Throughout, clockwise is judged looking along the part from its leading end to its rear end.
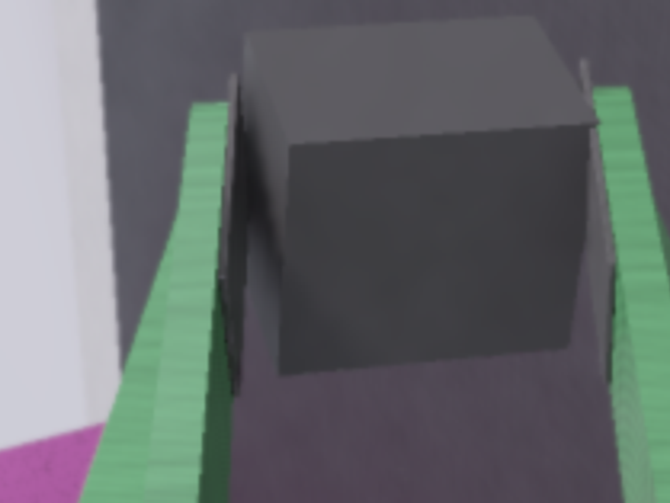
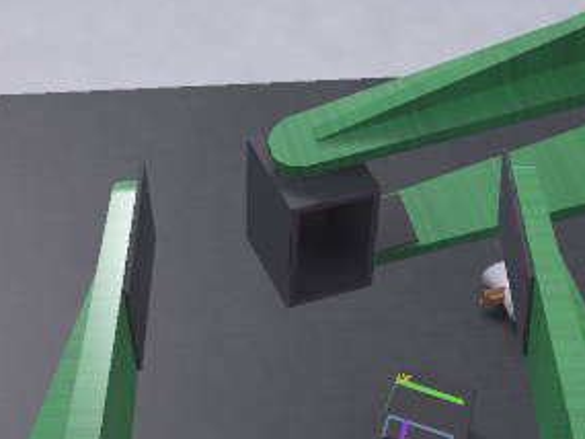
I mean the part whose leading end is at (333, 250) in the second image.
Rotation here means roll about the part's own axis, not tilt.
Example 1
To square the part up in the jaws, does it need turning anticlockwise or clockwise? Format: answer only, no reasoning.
anticlockwise

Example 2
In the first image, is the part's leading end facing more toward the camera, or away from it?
away

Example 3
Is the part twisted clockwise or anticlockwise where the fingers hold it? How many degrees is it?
clockwise, 13°
